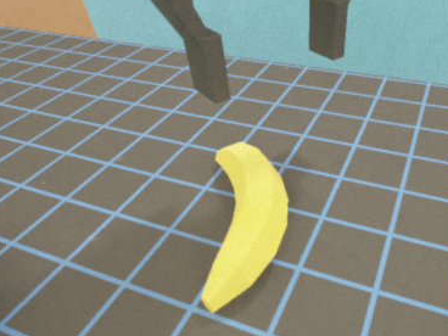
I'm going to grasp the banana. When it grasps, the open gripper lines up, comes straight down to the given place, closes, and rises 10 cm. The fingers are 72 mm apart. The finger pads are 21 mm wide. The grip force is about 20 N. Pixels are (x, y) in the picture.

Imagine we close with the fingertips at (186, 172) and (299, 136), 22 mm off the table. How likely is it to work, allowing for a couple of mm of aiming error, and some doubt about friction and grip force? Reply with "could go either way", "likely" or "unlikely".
could go either way
